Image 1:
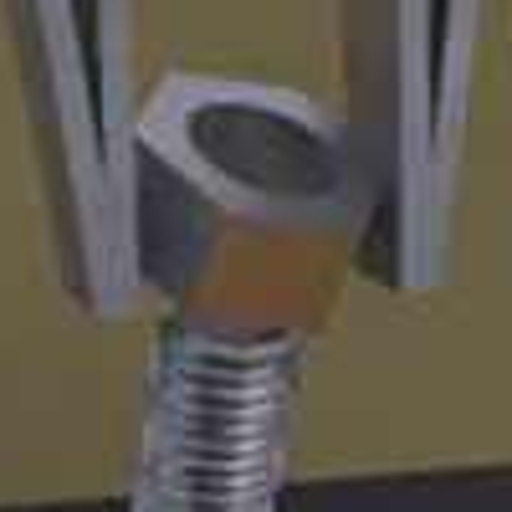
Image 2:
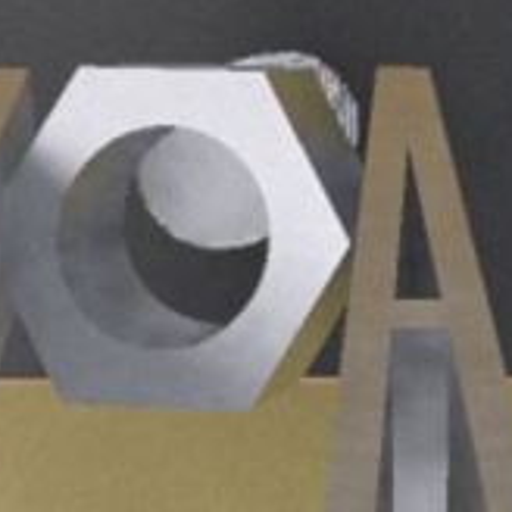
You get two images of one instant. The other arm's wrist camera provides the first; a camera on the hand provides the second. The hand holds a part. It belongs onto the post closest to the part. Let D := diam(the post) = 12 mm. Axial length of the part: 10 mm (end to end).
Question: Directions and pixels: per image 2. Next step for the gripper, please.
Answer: Swing the part's rear end 11.8° right, pivoting on its leading end. Move the part 3.8 mm up in the image. Then guide it straight on.
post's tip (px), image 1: x=235, y=305
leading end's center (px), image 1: x=224, y=252
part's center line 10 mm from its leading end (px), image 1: x=263, y=150
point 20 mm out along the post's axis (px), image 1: x=265, y=94
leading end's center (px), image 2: x=221, y=219
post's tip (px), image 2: x=225, y=155
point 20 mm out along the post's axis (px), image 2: x=179, y=179
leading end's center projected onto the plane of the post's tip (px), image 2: x=226, y=216
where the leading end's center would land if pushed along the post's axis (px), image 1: x=221, y=275
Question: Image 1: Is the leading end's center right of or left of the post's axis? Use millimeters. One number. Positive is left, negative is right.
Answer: +1.4
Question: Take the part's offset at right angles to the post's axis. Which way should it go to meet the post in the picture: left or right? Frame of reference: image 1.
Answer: Right
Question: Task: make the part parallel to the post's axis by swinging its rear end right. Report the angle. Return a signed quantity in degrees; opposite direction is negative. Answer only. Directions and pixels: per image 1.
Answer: -10.9
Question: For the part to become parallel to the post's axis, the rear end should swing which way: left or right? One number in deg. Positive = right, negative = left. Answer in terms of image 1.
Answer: -10.9
